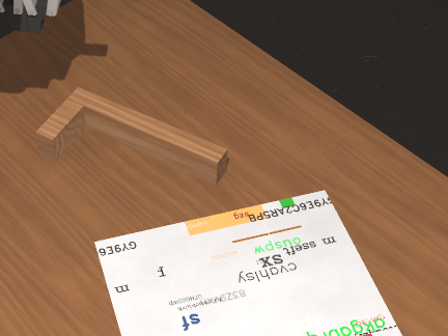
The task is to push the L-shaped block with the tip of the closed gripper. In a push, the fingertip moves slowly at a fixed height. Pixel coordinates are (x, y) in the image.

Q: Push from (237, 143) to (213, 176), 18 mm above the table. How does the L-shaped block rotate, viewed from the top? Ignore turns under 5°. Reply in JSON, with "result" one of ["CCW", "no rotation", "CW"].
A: {"result": "CW"}

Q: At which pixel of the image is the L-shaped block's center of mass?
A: (124, 133)
